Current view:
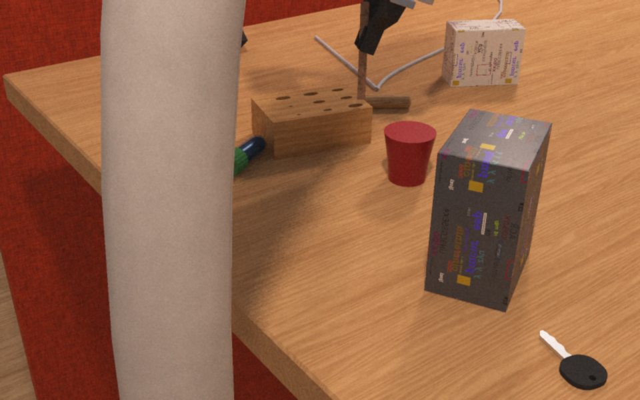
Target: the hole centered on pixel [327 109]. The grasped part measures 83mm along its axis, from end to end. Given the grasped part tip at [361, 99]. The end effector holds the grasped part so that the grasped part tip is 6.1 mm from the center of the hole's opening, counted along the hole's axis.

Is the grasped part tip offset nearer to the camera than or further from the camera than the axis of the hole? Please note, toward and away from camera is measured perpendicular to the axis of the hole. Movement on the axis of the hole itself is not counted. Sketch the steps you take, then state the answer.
Tip at [361, 99], hole at [327, 109]
Gap along the axis ≈ 6.1 mm
Pushed straight in, it lands at [360, 105]
Its miss has a component of 4.9 px further from the camera
Scale that way ≈ 0.46 px/mm
Offset = 4.9 / 0.46 = 10.7 mm
So: further

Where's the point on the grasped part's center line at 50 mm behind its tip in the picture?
[363, 42]

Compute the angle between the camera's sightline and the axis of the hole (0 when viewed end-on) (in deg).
67°

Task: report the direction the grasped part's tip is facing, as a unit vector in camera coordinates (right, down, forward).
[-0.01, 0.87, 0.50]

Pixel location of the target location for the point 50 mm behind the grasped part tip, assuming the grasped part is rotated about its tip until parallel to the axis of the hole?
[363, 42]
